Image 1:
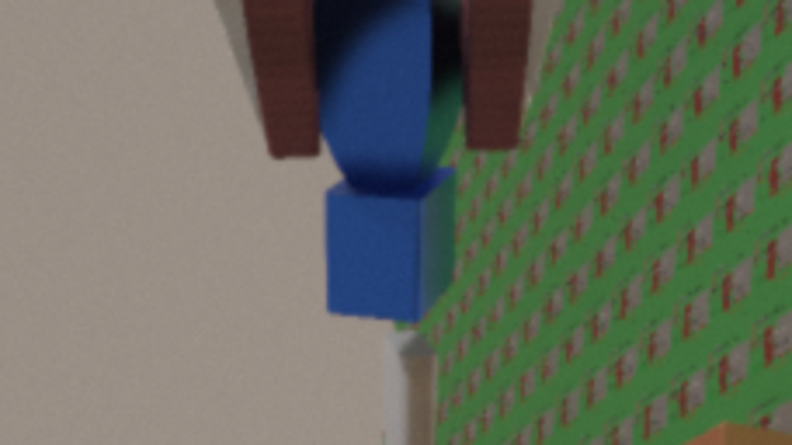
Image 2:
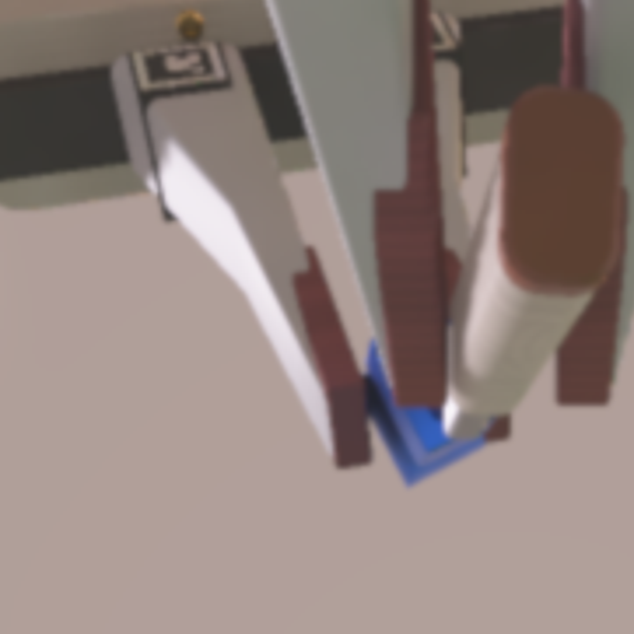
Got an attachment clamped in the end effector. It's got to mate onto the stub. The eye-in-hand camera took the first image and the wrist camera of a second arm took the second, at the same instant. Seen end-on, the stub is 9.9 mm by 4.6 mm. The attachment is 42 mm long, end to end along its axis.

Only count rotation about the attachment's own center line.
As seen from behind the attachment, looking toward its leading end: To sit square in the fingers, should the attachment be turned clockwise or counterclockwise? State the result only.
counterclockwise

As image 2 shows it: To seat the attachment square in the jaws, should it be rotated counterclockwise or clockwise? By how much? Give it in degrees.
clockwise, 17°

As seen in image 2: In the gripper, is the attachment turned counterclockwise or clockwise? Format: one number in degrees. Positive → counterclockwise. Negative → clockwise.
17

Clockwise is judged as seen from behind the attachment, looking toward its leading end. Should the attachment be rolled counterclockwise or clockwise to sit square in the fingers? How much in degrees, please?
counterclockwise, 17°

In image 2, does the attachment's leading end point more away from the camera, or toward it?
toward
